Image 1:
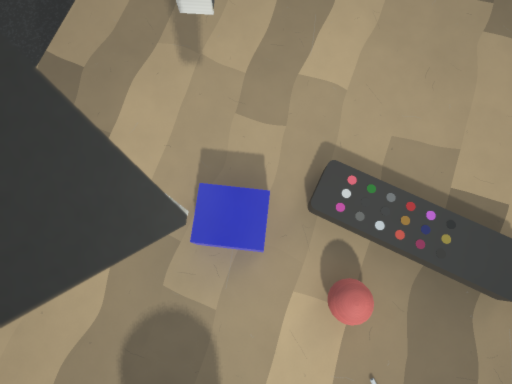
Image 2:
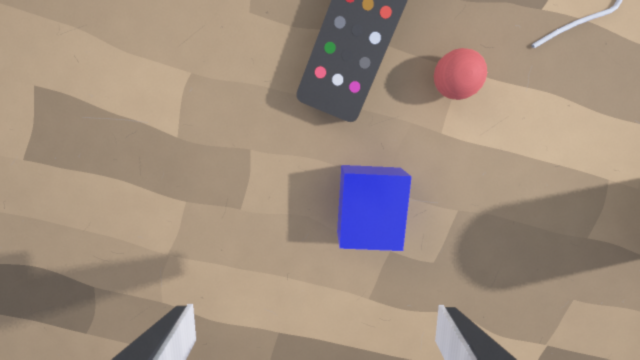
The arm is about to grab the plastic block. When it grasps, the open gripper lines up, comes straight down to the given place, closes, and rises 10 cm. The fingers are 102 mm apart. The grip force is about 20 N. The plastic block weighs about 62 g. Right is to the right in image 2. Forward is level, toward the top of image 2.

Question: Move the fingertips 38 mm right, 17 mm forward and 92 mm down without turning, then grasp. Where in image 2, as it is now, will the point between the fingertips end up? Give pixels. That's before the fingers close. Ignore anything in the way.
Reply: (372, 213)

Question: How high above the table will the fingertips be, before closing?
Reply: 26 mm

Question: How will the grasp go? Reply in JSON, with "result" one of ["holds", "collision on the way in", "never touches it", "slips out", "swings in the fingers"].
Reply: {"result": "holds"}
